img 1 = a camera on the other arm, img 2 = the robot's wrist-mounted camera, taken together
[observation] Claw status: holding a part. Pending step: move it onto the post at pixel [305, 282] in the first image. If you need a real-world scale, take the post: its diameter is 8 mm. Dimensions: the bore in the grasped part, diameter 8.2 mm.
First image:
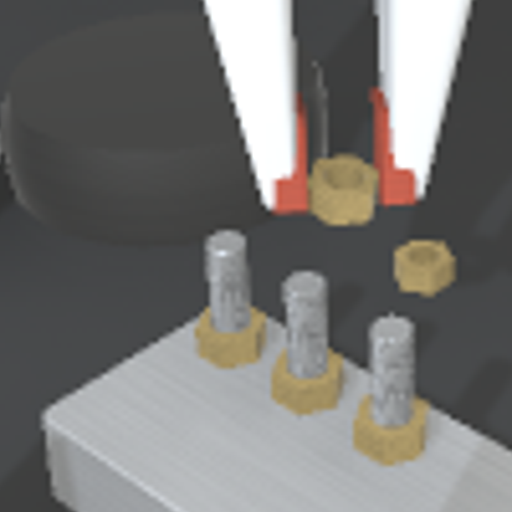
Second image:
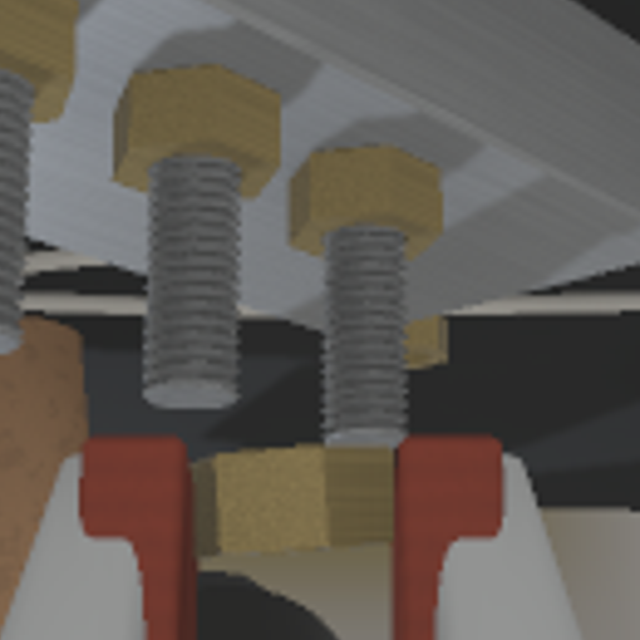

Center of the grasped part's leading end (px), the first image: (341, 204)
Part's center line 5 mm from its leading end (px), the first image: (343, 184)
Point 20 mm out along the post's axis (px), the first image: (302, 192)
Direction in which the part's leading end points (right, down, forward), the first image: [-0.10, 0.83, 0.54]
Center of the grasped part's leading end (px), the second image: (289, 454)
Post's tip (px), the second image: (190, 398)
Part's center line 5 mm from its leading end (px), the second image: (293, 525)
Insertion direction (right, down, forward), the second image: [0.01, -0.97, 0.24]
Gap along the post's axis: 8 mm
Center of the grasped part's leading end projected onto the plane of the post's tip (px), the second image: (289, 348)
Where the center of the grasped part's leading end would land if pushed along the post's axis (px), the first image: (342, 237)

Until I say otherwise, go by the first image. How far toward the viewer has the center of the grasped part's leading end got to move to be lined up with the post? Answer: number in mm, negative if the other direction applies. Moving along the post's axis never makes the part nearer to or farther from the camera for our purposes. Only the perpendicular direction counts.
15

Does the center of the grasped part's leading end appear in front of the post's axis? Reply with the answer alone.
No

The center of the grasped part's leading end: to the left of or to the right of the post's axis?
Right

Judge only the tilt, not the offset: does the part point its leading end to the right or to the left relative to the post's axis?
Left

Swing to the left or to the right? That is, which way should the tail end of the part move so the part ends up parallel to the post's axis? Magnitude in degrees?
5 degrees left

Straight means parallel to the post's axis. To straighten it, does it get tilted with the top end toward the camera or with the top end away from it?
Top away

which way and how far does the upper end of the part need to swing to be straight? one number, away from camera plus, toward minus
+8°
